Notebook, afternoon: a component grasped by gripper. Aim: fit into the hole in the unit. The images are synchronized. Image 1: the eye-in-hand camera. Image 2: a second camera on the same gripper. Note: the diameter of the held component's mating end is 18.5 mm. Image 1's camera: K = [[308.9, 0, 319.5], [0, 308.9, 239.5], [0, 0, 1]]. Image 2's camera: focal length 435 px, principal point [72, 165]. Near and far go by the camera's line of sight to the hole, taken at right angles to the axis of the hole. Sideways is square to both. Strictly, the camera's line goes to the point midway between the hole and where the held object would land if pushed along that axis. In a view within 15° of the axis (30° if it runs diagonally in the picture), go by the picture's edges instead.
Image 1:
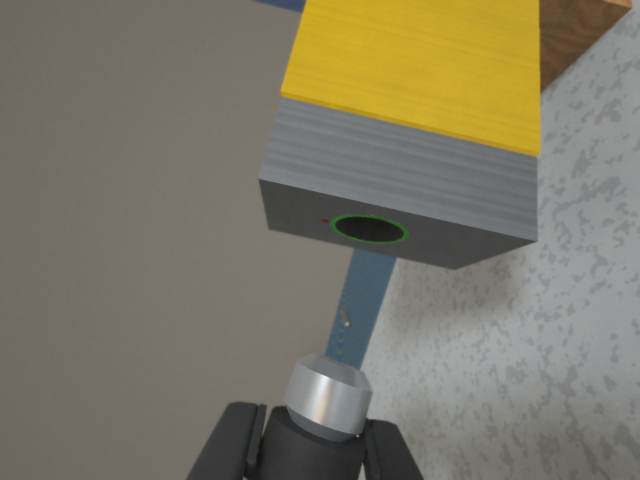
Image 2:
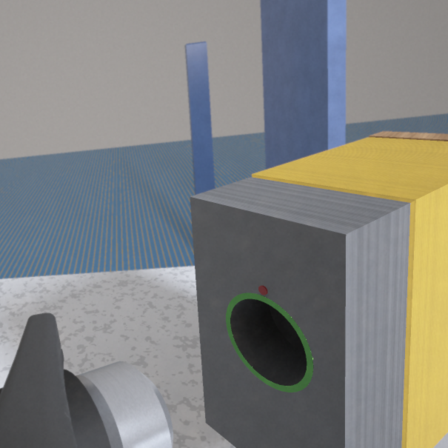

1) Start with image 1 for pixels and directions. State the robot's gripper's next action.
Swing the component's tail end 8.3° to the right, pivoting on its tip. Move the component 2 mm to the right and 3 mm further from the camera. Then guide it straight in.
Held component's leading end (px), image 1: [338, 363]
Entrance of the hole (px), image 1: [368, 230]
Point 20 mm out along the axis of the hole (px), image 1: [357, 303]
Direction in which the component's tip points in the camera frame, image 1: [0.33, -0.90, 0.28]
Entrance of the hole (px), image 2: [265, 341]
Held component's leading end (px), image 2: [147, 413]
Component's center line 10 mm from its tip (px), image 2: [99, 433]
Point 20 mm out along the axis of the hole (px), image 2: [198, 381]
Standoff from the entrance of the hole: 35 mm
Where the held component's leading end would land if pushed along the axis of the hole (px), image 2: [275, 335]
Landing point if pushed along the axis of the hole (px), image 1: [361, 225]
